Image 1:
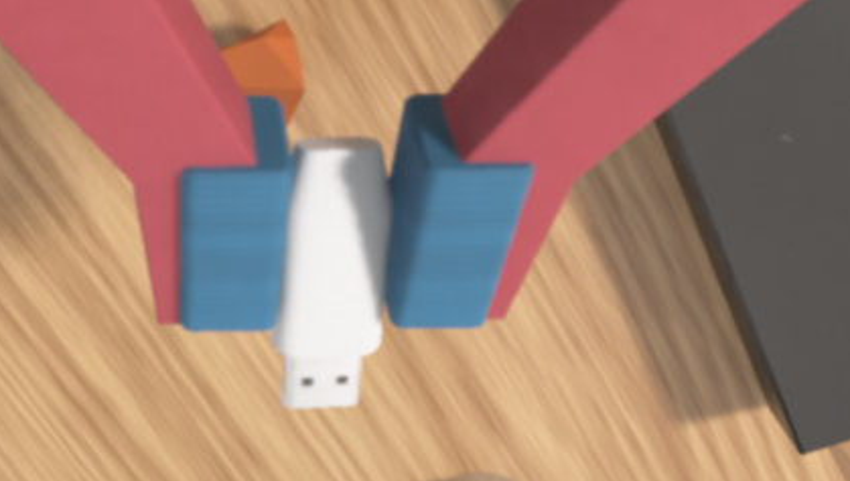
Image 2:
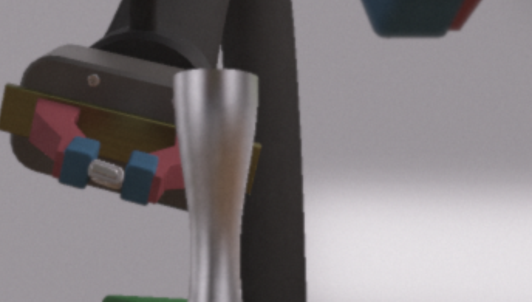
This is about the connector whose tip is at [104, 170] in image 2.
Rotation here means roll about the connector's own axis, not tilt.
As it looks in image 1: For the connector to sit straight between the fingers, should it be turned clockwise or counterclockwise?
clockwise
